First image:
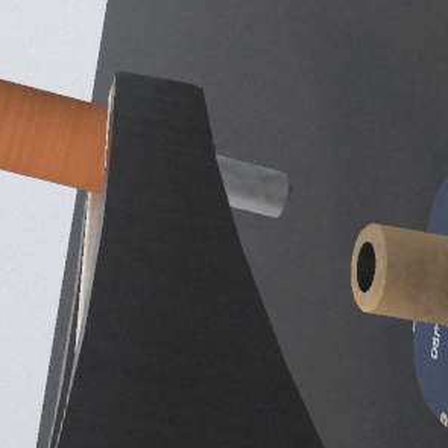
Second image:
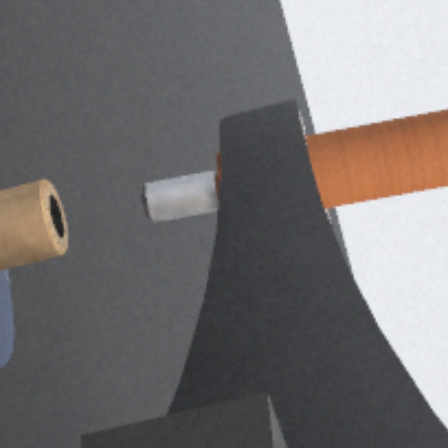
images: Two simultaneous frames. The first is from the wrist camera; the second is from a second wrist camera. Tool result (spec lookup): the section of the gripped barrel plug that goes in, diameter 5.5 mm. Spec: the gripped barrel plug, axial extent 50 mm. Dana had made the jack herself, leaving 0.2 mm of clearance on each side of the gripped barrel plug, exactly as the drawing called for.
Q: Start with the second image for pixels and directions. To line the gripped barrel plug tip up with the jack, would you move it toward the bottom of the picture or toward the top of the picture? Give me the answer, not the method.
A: Up
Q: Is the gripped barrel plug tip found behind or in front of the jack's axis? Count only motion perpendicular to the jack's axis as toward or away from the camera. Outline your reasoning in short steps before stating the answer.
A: The second image: tip at [143, 204], jack at [56, 216]
The first image: tip at [285, 196], jack at [366, 266]
Let g be the gap along the axis, d the offset away from the second image's camera, and s the offset downward in the second image
s ≈ 1.3 mm
In the second image it looks 11.9 mm out along the axis: 0.97 g + 0.24 d = 11.9
In the first image it looks -6.6 mm across the axis (down is positive): -0.96 d - 0.28 s = -6.6
Solving: g = 10.7 mm, d = 6.5 mm
So: Behind
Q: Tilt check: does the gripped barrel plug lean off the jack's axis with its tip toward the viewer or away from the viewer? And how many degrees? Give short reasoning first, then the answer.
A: If it were straight, the gripped barrel plug would be seen about 80° from end-on
It's seen about 83° from end-on
Its back end leans 83 - 80 = 3° away from the viewer, so its tip points toward the viewer
So: Toward, 3 degrees
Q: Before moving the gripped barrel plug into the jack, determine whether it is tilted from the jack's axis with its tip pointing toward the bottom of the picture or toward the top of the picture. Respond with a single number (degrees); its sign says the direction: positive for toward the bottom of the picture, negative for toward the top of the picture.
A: -4
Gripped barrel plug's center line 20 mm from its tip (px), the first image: [129, 156]
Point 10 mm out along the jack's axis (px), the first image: [286, 253]
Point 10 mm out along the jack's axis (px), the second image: [128, 197]
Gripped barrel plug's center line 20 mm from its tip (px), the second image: [289, 177]
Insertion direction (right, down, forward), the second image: [-0.95, 0.26, 0.15]
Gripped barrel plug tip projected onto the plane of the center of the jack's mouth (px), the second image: [69, 223]
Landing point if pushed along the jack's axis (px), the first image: [369, 210]
